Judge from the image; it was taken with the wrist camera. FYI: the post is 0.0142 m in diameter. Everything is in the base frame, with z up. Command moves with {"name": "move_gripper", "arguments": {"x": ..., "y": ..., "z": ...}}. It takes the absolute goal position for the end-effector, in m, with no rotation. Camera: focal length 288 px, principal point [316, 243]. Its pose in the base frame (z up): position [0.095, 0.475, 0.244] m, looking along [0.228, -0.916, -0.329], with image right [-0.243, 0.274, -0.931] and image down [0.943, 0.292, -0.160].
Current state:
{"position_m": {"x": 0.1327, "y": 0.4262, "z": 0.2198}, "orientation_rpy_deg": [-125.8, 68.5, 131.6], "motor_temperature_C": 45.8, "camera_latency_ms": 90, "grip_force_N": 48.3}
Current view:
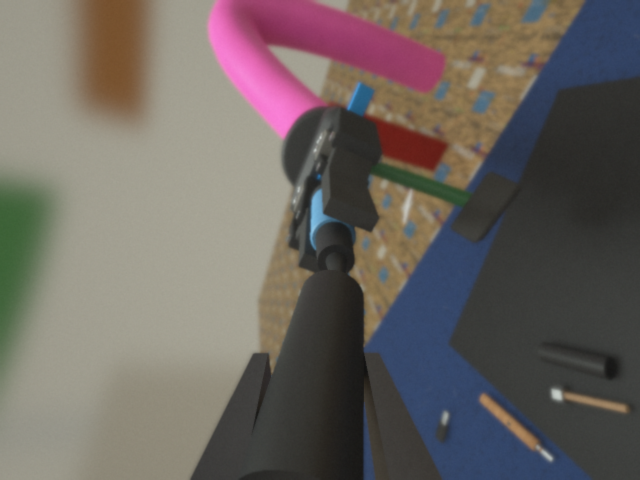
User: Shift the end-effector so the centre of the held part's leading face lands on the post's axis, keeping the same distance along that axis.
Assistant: {"name": "move_gripper", "arguments": {"x": 0.1315, "y": 0.4269, "z": 0.2179}}
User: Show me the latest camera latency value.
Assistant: 90 ms
